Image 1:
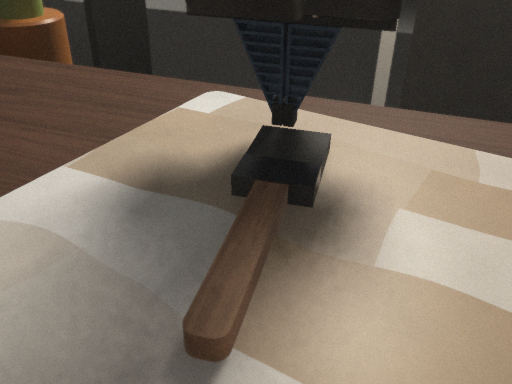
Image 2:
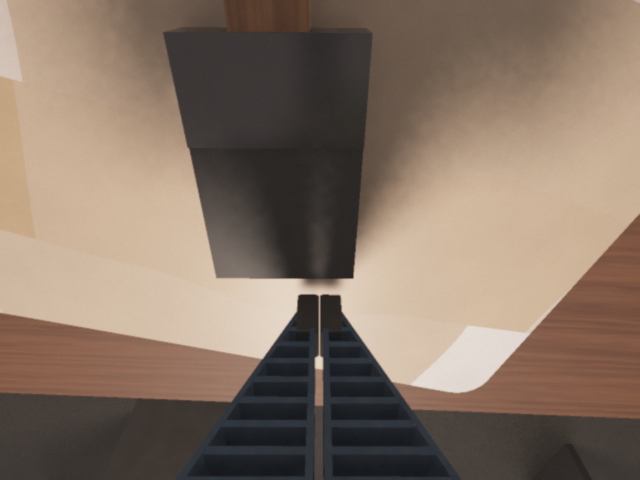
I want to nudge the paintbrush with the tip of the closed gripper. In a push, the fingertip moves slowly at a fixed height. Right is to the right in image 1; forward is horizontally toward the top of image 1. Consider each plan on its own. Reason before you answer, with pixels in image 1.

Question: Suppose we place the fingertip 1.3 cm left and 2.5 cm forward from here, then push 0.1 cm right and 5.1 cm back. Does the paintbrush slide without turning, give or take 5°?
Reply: Center of mass: (271, 192)
Path: (264, 108) to (267, 139)
The line of the push goes through the center of mass.
That leaves almost no lever to turn it.
Answer: Yes

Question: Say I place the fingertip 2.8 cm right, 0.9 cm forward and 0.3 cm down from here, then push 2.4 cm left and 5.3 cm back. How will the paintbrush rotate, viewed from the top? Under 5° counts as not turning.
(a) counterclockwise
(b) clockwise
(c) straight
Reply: Center of mass: (271, 192)
Path: (323, 121) to (294, 155)
Looking along the push, its line passes 0.4 cm right of the center of mass.
That leaves almost no lever to turn it.
Answer: c
